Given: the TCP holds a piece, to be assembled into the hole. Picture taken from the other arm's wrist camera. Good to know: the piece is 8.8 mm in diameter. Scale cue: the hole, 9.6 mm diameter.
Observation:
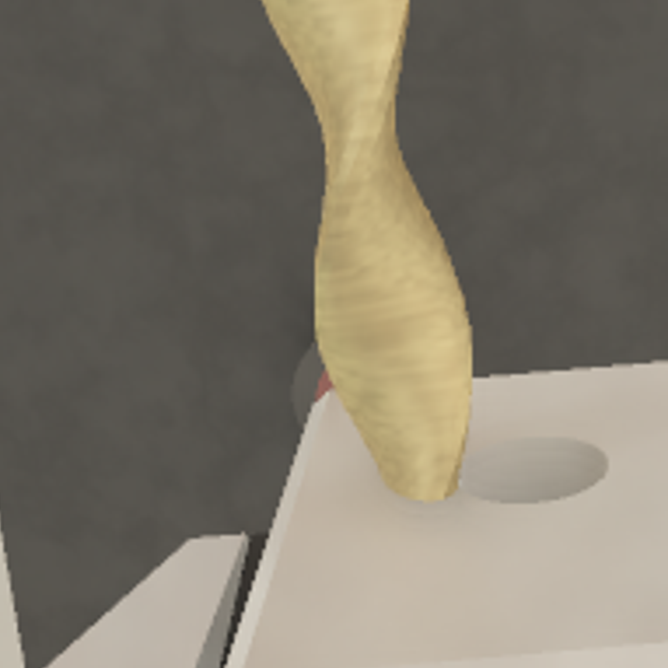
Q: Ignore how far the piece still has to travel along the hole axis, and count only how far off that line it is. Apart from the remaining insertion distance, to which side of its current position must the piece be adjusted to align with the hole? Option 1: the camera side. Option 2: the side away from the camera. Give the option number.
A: 2

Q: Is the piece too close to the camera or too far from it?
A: Too close

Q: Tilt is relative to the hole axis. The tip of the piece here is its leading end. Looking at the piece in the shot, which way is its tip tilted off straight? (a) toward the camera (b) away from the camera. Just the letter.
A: a

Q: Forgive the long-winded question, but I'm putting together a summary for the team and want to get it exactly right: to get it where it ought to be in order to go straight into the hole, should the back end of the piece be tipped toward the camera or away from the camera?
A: Toward

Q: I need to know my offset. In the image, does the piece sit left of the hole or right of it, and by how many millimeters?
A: Left of it, 6.9 mm

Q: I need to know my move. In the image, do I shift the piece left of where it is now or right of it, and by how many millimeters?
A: Right of it, 6.9 mm

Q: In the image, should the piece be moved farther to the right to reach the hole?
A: Yes

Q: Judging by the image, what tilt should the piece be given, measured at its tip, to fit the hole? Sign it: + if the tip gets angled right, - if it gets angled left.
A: -2°
